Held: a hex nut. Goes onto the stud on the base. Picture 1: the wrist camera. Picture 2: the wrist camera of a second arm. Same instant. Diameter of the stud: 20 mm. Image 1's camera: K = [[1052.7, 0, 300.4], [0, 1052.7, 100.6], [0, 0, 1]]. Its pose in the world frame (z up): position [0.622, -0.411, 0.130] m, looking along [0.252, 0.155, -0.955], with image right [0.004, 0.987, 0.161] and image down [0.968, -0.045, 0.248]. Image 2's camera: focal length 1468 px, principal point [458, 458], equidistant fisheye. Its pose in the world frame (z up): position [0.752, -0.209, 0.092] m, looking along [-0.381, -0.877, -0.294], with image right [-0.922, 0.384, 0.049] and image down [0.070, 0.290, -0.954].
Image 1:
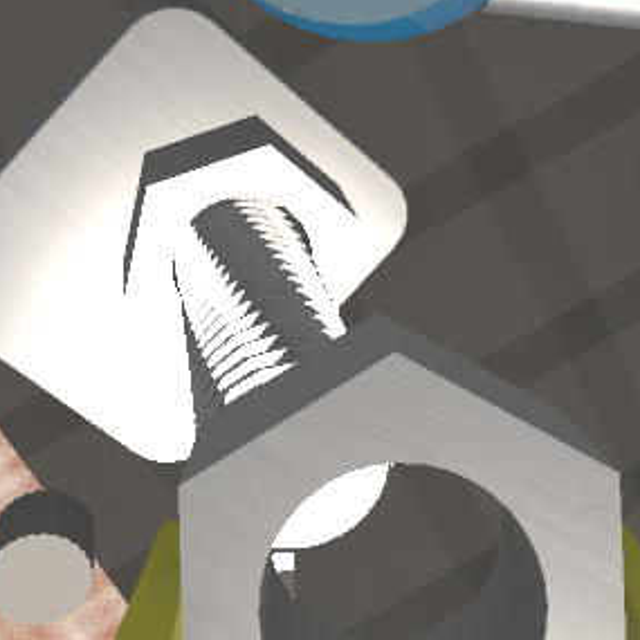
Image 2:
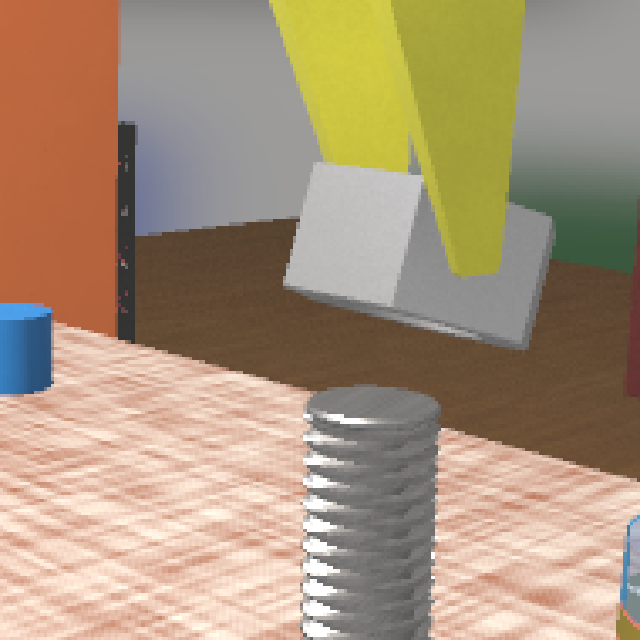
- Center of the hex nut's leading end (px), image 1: [384, 521]
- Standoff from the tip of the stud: 12.9 mm
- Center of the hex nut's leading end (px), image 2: [408, 320]
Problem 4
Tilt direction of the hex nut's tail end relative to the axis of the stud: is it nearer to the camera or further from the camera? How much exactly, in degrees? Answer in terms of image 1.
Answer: Nearer, 18 degrees
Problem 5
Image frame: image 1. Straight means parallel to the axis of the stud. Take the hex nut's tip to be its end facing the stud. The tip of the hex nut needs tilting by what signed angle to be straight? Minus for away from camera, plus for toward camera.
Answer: +18°
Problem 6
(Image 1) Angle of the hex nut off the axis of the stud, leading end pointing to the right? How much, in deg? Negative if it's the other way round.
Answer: 4
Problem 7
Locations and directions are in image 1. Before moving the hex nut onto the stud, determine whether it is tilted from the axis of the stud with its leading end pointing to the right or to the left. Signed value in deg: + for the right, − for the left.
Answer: 4
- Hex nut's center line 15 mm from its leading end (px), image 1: [400, 596]
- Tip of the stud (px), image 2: [373, 402]
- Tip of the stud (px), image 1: [299, 469]
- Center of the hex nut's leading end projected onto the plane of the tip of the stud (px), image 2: [405, 411]
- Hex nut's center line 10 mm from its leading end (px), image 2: [427, 248]
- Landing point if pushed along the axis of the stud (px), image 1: [354, 440]
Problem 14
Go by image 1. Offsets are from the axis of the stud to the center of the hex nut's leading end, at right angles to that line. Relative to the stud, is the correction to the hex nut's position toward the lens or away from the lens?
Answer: Away from the lens
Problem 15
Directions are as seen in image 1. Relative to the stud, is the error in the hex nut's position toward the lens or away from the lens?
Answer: Toward the lens
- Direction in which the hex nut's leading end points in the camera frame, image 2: [-0.24, 0.97, 0.04]
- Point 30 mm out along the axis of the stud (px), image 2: [381, 189]
